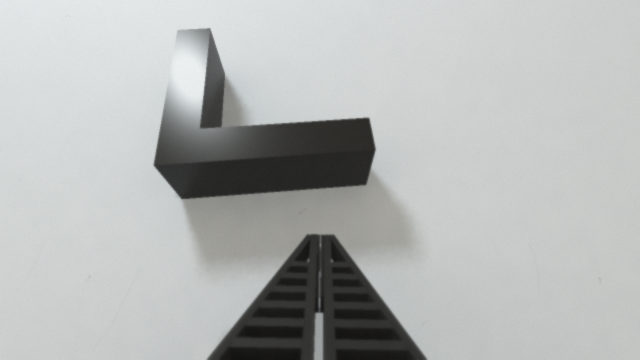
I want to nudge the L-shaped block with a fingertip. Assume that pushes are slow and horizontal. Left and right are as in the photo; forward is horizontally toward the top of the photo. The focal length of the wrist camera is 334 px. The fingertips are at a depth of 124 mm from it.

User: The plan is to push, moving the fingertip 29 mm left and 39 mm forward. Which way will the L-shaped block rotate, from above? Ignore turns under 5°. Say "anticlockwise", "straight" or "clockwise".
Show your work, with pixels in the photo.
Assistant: The push goes from [320, 241] to [253, 152].
In the photo, it goes mostly up.
The center of mass is at [238, 132].
The push's line passes through the center of mass.
Pushing up, through the center of mass, slides it with almost no turn.
Answer: straight

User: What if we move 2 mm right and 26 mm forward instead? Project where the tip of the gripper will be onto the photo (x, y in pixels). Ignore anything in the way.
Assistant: [326, 179]
